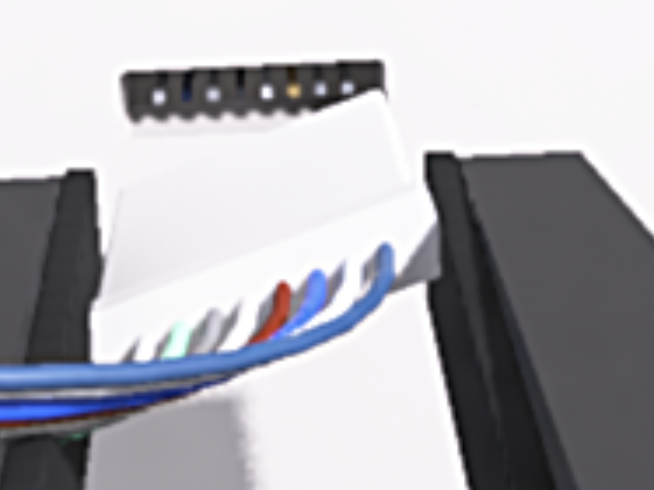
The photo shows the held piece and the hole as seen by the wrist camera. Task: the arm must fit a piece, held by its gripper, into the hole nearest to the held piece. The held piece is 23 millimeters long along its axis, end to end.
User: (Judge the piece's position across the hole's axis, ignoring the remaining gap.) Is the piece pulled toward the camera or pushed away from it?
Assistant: pushed
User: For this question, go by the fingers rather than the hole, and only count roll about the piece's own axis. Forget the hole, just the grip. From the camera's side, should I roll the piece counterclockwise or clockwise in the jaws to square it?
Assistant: clockwise
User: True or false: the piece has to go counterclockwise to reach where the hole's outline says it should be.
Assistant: False.
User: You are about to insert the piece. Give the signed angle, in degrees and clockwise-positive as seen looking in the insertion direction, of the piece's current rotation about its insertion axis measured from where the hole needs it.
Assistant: -19°
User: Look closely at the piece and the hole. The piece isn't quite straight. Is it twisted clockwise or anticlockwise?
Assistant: anticlockwise
